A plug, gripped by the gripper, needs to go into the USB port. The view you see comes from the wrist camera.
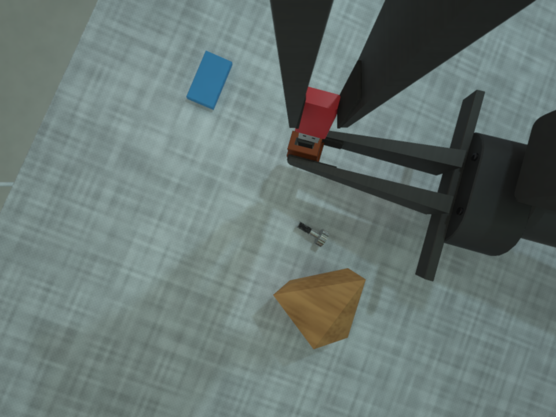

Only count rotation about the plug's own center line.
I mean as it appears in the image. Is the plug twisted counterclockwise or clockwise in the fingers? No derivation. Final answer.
clockwise
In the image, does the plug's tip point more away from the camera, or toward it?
away
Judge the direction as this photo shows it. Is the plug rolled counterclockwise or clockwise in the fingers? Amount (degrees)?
clockwise, 16°
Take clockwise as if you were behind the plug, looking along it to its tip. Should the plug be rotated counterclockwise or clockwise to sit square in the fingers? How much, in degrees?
counterclockwise, 16°
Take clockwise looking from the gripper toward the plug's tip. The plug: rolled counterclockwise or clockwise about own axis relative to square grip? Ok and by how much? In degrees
clockwise, 16°
